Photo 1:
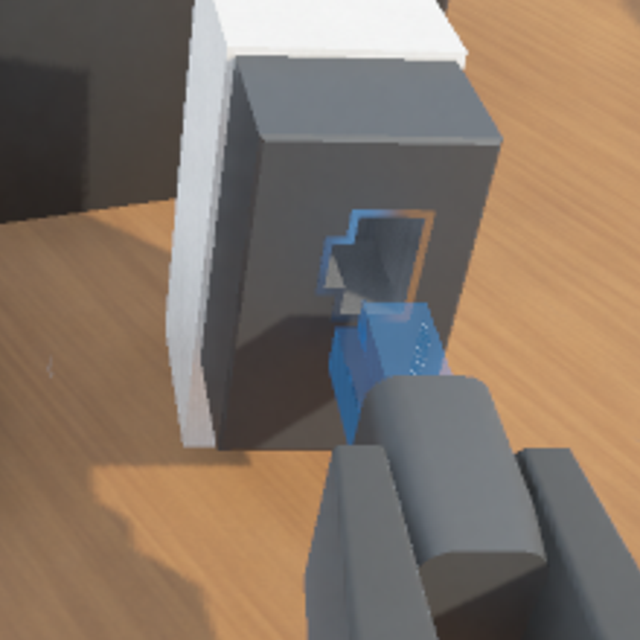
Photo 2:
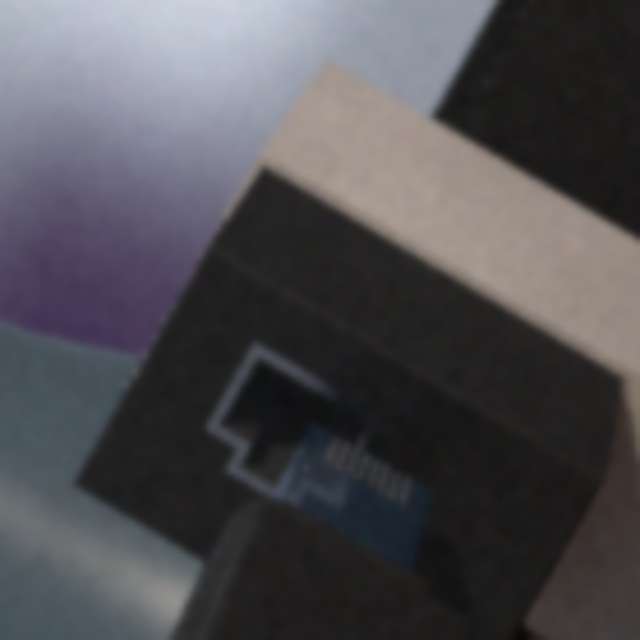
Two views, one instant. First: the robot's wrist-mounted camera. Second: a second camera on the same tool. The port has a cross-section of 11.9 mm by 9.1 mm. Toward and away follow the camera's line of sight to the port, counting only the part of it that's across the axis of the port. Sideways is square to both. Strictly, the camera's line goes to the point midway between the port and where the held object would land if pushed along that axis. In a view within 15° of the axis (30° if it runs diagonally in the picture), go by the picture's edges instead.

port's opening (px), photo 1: (381, 267)
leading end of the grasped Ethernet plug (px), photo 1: (383, 345)
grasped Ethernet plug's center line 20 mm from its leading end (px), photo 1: (423, 478)
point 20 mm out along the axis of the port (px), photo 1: (427, 385)
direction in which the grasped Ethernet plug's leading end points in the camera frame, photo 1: [-0.05, -0.69, 0.72]
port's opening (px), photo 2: (297, 425)
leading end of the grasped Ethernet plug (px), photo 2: (354, 489)
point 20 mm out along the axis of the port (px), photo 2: (232, 558)
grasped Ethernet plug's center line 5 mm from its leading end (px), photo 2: (342, 524)
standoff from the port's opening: 4.7 mm
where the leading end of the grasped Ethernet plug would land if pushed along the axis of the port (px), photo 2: (366, 460)
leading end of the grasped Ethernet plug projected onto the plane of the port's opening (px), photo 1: (374, 320)
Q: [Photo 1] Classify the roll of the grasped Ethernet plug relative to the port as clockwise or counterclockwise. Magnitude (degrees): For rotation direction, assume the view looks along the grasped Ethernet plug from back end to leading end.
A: 0.0°
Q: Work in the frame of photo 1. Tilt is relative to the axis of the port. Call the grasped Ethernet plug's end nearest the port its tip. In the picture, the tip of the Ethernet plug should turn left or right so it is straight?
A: left
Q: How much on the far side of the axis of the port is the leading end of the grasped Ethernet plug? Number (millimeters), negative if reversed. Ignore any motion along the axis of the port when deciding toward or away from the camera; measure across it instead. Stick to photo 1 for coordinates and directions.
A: 6.2
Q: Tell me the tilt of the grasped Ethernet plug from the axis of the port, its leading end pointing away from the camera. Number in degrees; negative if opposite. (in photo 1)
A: -1.2
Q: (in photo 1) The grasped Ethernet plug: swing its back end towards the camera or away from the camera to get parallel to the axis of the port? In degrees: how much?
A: 1.2° towards
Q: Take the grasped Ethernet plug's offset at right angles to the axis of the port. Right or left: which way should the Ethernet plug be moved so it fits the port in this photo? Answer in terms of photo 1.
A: right
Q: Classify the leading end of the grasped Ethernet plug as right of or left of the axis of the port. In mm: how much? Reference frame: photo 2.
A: 6.7 mm right
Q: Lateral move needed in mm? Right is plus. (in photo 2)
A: -6.7 mm
